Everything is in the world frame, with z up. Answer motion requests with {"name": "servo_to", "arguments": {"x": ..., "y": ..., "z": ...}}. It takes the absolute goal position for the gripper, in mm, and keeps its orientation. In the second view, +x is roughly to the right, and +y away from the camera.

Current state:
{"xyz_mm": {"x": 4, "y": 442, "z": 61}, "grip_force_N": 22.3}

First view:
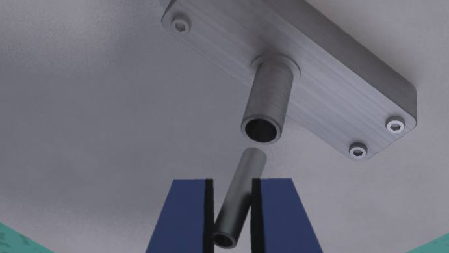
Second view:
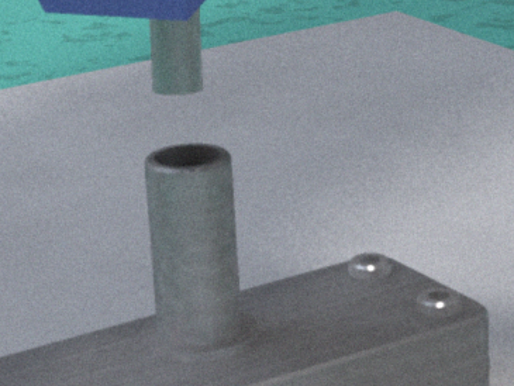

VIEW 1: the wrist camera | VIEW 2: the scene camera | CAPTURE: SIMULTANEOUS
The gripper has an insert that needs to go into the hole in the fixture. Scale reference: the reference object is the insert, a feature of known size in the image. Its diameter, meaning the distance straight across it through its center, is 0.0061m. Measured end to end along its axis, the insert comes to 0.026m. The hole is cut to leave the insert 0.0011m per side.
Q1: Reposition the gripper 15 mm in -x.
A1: {"name": "servo_to", "arguments": {"x": -11, "y": 442, "z": 61}}
